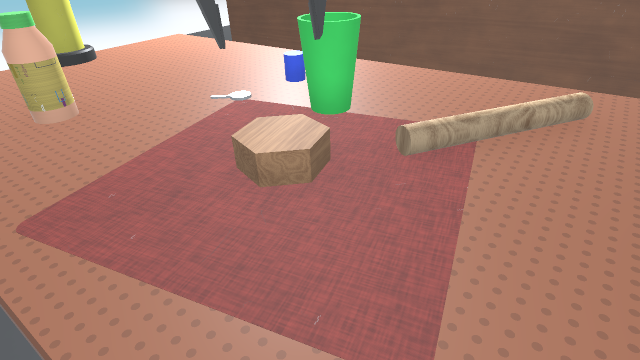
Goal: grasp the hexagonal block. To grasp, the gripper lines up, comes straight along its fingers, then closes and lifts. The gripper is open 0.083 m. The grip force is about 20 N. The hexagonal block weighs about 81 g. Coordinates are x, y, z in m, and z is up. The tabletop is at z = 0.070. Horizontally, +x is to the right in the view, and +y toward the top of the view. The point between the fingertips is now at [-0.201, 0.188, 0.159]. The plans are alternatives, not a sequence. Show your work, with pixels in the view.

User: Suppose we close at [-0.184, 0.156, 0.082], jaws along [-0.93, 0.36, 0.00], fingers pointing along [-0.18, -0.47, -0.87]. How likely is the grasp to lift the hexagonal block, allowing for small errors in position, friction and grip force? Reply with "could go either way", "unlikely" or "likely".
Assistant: Open fingertips: [256, 128] and [337, 139]
Their height above the table: 0.012 m
Way in: clear.
The fingers overlap it by 0.018 m from their tips.
They meet a corner or a slope.
That's too steep for friction to hold.
Answer: unlikely

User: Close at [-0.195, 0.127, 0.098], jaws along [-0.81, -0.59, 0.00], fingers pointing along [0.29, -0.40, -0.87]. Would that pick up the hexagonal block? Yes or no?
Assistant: Open fingertips: [233, 144] and [317, 118]
Their height above the table: 0.028 m
Way in: clear.
The fingers overlap it by 0.006 m from their tips.
Width at the pads: 0.071 m
Once gripped, the pads press on it head-on.
Weight: about 81 g
Center of mass: [282, 147]
The pads can hold that.
Answer: Yes

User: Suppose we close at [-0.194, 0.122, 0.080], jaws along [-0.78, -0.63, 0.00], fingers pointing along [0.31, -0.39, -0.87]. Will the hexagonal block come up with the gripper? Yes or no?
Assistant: Open fingertips: [238, 168] and [318, 138]
Their height above the table: 0.010 m
Way in: clear.
The fingers overlap it by 0.026 m from their tips.
Width at the pads: 0.071 m
Once gripped, the pads press on it head-on.
Weight: about 81 g
Center of mass: [282, 147]
The pads can hold that.
Answer: Yes
